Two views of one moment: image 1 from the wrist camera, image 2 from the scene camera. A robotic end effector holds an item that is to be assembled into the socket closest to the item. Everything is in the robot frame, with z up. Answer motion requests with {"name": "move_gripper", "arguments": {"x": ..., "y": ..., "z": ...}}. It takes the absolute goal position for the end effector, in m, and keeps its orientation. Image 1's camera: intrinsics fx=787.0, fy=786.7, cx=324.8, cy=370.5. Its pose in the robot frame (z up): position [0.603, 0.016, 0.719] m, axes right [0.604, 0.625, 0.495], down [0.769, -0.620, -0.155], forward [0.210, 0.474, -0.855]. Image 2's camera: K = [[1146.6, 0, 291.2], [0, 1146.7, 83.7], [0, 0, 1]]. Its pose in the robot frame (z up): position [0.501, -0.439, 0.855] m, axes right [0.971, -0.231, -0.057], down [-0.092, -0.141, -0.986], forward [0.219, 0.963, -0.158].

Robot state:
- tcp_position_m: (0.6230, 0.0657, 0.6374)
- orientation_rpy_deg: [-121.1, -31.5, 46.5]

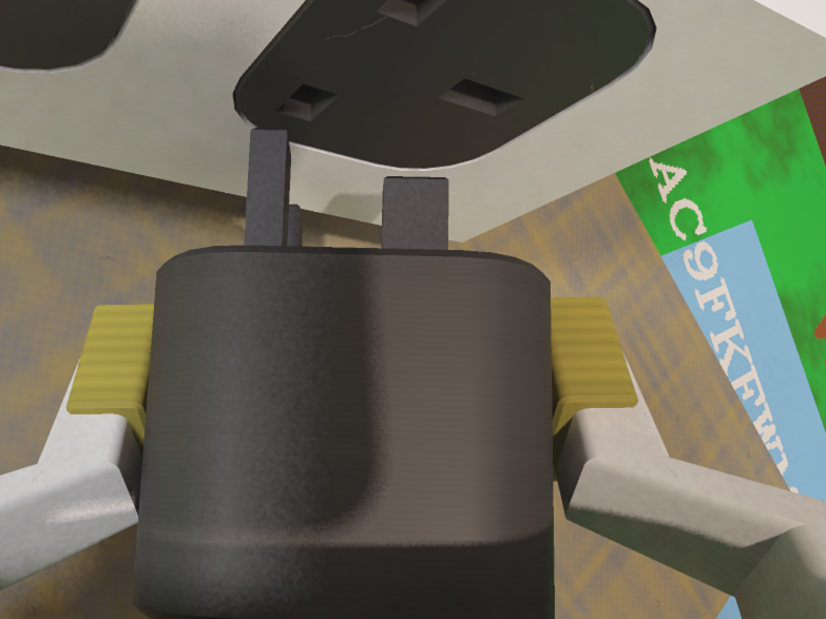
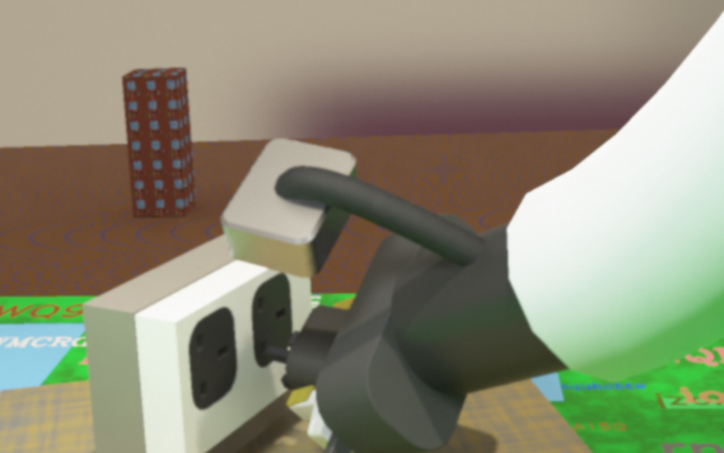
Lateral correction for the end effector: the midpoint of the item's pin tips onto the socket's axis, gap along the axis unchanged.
{"name": "move_gripper", "arguments": {"x": 0.6232, "y": 0.0659, "z": 0.6525}}
